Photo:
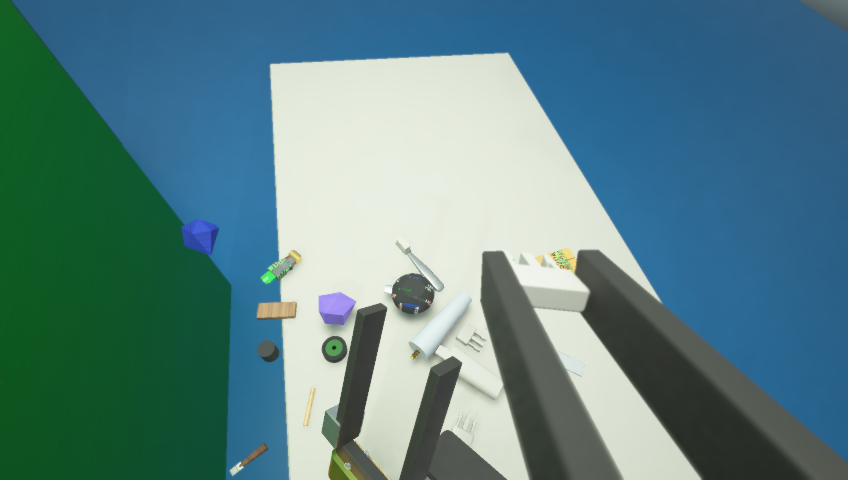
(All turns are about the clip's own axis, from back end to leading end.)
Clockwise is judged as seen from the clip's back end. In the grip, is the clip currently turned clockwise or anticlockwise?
Clockwise
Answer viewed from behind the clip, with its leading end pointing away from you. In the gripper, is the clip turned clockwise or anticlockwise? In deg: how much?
Clockwise, 8 degrees
